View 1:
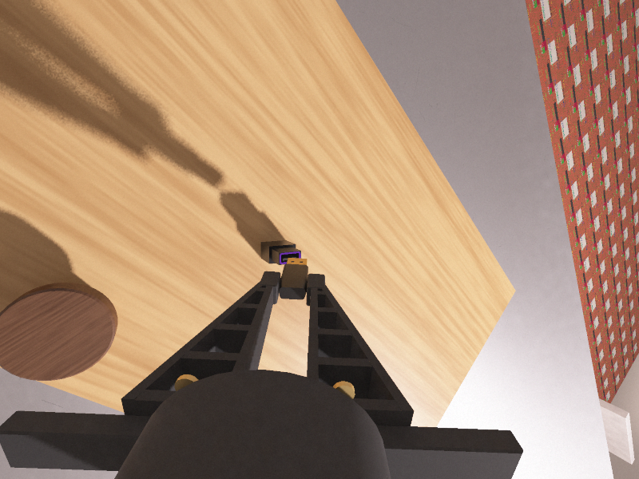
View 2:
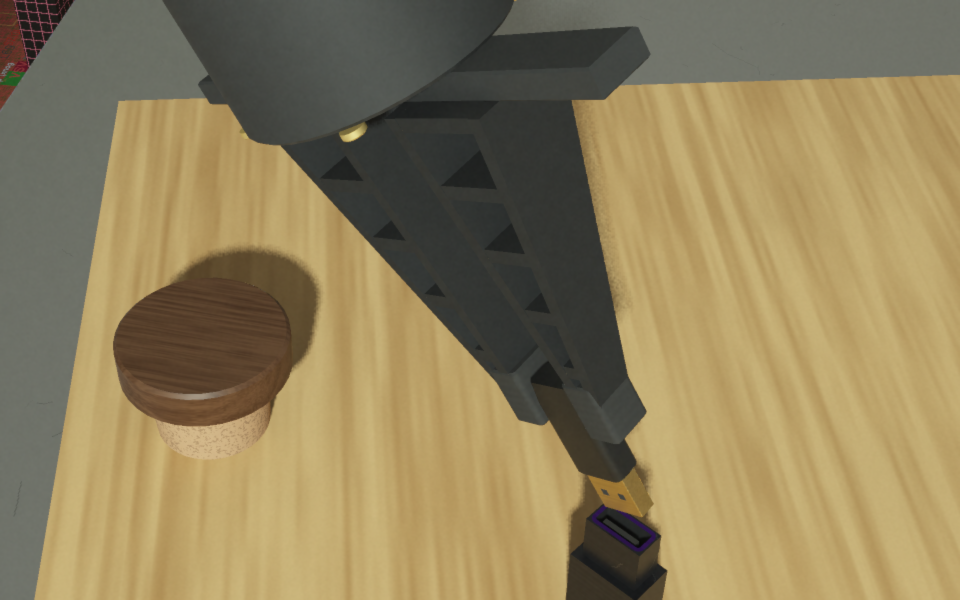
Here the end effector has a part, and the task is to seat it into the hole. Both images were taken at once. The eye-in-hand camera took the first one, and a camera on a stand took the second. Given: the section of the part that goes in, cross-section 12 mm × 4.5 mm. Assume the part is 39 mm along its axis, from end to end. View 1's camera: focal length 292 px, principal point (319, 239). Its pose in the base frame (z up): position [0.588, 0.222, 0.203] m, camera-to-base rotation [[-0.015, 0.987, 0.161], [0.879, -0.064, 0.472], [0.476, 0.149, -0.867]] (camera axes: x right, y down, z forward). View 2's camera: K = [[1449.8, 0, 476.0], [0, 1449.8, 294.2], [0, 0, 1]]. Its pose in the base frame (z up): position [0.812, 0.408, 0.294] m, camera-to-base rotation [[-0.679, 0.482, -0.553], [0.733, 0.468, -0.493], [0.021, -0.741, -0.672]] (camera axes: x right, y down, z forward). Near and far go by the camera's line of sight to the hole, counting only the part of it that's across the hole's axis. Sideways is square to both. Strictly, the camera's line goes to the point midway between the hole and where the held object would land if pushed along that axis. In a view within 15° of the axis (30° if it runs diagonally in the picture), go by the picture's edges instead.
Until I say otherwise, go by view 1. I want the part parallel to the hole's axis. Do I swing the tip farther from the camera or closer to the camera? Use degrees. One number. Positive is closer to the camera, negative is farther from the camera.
19

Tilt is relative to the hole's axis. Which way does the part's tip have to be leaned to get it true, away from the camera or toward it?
Toward

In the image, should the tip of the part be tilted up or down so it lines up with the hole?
down

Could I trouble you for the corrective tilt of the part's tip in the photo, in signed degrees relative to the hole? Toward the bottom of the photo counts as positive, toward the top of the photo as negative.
+23°

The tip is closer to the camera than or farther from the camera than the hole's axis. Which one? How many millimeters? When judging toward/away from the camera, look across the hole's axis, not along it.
Farther, 1 mm

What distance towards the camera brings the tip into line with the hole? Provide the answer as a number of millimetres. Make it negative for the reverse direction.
1
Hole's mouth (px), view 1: (290, 257)
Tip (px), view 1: (297, 261)
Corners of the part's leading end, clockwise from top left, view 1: (287, 257), (307, 258), (306, 265), (287, 264)
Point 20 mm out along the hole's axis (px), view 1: (303, 264)
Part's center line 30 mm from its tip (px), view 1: (293, 284)
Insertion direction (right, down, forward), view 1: [-0.48, -0.15, 0.87]
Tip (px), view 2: (629, 505)
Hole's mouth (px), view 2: (623, 527)
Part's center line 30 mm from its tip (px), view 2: (574, 407)
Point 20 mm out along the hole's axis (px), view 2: (631, 469)
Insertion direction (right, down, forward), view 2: [-0.02, 0.74, 0.67]
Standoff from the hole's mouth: 9 mm
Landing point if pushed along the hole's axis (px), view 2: (625, 531)
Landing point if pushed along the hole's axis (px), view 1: (291, 258)

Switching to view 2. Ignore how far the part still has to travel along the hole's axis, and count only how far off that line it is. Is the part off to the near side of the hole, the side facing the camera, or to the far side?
near

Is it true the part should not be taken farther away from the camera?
No
